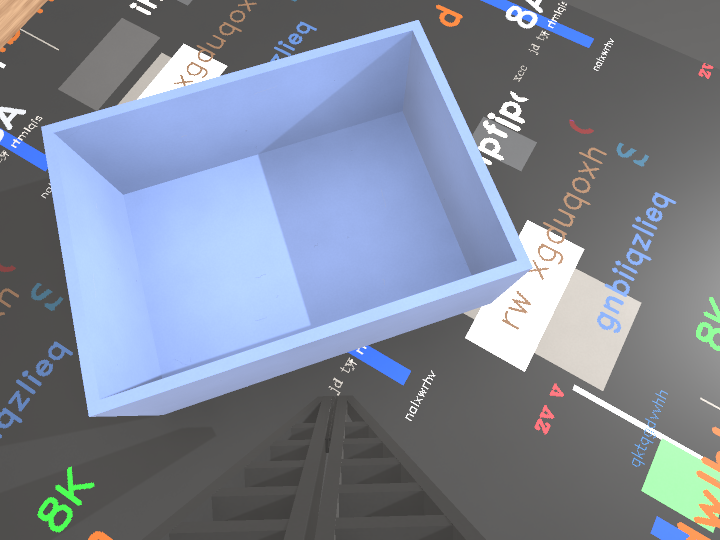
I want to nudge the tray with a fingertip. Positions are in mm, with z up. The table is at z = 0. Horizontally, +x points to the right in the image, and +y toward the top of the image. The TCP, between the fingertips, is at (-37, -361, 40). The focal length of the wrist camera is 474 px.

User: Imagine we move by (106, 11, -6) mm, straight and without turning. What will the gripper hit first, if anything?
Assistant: Nothing

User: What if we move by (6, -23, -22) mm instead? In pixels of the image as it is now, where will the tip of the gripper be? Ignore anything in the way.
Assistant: (354, 466)

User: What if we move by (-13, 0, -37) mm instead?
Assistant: (309, 403)

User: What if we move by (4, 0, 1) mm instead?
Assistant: (346, 401)

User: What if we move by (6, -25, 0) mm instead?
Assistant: (353, 483)

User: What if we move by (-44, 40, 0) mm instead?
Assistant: (215, 288)

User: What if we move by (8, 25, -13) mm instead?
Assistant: (360, 333)
